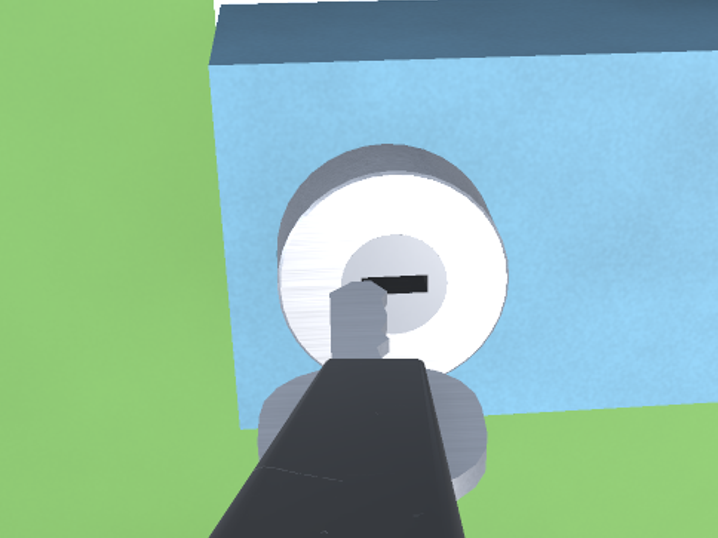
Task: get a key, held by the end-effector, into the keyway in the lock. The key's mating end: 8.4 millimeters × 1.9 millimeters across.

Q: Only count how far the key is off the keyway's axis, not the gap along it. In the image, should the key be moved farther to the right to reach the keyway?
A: Yes
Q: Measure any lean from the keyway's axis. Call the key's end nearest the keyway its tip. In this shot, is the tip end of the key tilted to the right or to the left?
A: It's tilted to the right.
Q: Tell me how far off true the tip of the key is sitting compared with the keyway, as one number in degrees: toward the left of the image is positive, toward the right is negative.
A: -2.6°
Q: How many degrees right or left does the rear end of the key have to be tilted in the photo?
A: 2.6° right.
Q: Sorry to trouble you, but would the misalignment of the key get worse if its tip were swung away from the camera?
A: No
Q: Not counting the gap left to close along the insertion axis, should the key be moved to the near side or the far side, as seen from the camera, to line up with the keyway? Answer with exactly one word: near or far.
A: far
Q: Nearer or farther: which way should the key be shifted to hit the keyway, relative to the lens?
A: Farther
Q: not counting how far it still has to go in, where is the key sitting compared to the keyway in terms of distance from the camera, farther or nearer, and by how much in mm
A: nearer, 1.9 mm
